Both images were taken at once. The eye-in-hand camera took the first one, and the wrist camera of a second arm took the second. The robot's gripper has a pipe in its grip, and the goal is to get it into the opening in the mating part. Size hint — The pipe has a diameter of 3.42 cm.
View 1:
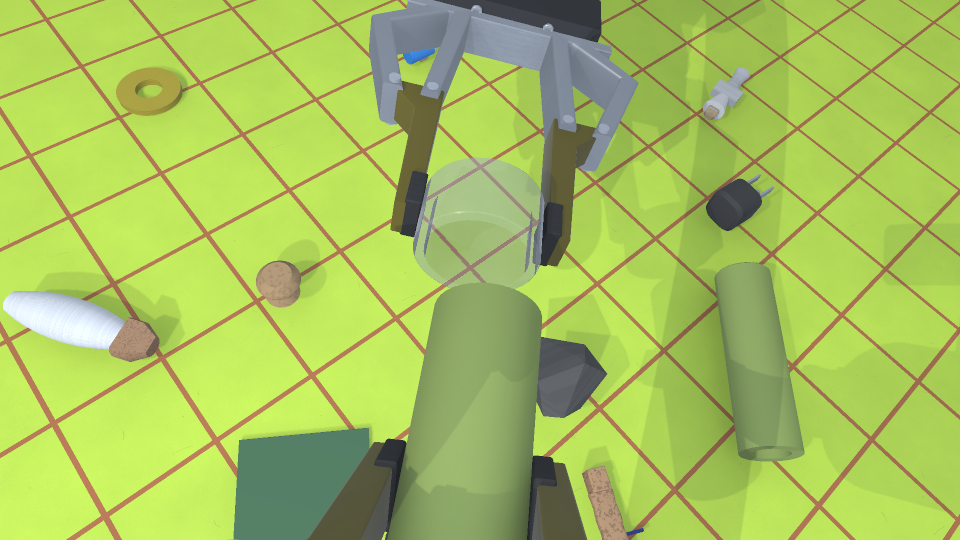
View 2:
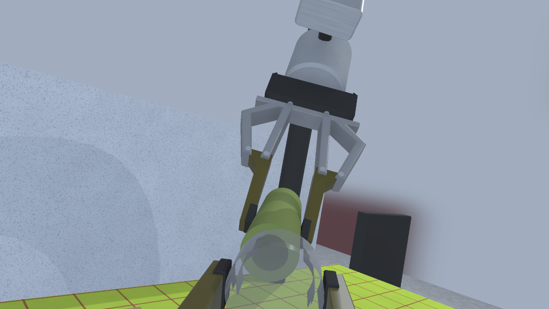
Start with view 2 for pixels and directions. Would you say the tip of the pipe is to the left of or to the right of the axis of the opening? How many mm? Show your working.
Tip at [269, 252], opening at [277, 271]
Gap along the axis ≈ 22.8 mm
Pushed straight in, it lands at [265, 268]
Its miss has a component of 12.5 px to the left
Scale that way ≈ 1.99 px/mm
Offset = 12.5 / 1.99 = 6.3 mm
=> Left, 6.3 mm
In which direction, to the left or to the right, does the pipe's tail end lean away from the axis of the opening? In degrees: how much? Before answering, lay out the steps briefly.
Tip at [269, 252]
50 mm back along its center line: [276, 227]
If it were straight, that would be at [275, 227]
The difference has a component of 0.7 px to the right
At about 1.42 px/mm, that's 0.7 / 1.42 = 0.5 mm
Its tail end leans asin(0.5 / 50) = 1° that way, so its tip points to the left
=> Right, 1°
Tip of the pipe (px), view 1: [487, 315]
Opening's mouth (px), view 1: [476, 256]
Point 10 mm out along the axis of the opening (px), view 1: [472, 280]
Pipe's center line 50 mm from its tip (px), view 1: [466, 471]
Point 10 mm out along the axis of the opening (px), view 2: [279, 263]
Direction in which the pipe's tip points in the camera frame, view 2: [-0.09, 0.08, -0.99]
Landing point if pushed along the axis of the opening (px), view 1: [494, 260]
